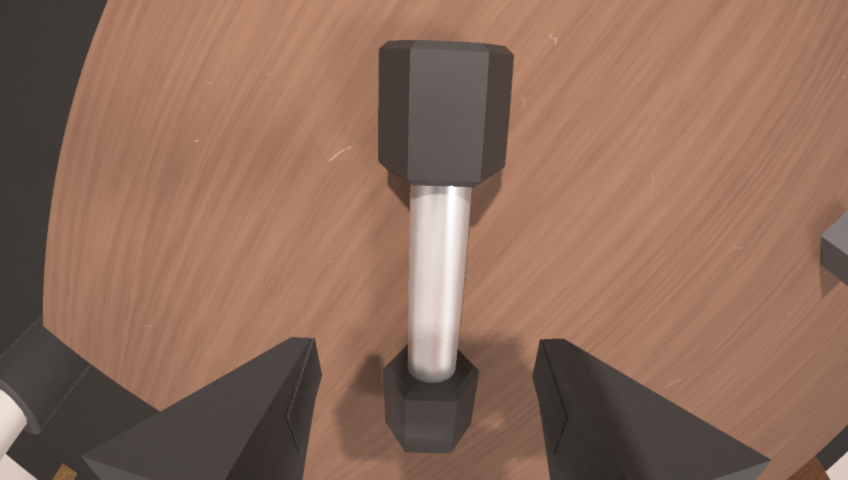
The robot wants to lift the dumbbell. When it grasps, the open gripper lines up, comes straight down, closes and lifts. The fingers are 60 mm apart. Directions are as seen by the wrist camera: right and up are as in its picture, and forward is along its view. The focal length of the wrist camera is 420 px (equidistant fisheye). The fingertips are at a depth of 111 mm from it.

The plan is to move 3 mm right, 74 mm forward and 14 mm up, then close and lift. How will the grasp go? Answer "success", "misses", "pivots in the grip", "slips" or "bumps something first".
success

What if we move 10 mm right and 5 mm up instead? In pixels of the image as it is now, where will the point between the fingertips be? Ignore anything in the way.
(463, 342)

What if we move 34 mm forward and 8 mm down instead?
(426, 355)
